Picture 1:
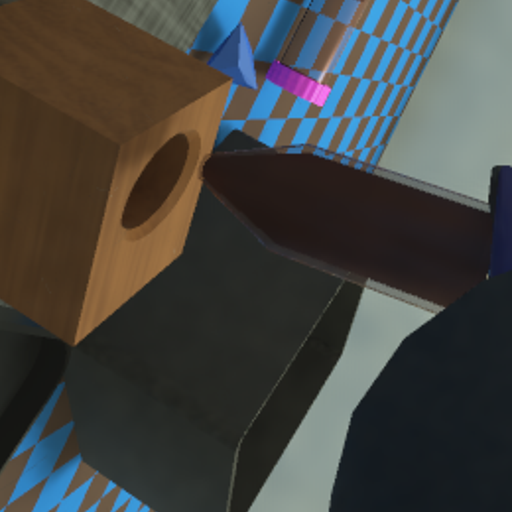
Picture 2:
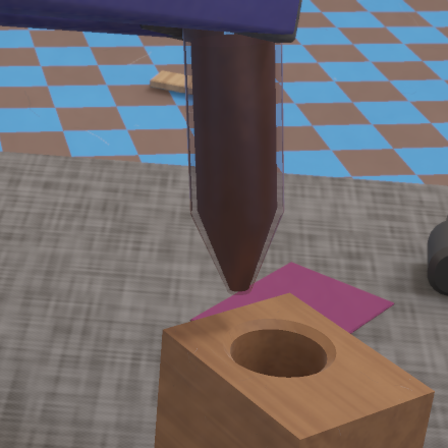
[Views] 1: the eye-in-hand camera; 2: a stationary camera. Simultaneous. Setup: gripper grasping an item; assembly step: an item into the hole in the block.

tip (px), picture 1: (205, 166)
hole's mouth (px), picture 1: (162, 185)
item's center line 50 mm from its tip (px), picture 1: (426, 245)
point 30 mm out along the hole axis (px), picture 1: (274, 250)
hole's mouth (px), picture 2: (279, 347)
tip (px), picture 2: (239, 291)
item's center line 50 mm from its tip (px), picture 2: (234, 91)
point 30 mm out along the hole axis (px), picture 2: (293, 239)
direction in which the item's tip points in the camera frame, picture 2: [0.06, 0.92, 0.40]
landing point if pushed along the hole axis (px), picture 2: (235, 327)
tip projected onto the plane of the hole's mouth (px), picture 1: (165, 144)

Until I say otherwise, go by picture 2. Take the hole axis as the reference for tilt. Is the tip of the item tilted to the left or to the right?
The tip is tilted to the right.

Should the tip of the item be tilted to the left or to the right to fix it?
The tip should be tilted to the left.

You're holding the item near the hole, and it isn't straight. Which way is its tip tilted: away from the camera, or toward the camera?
toward

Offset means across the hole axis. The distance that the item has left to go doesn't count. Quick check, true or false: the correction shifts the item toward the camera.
True

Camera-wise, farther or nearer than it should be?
Farther
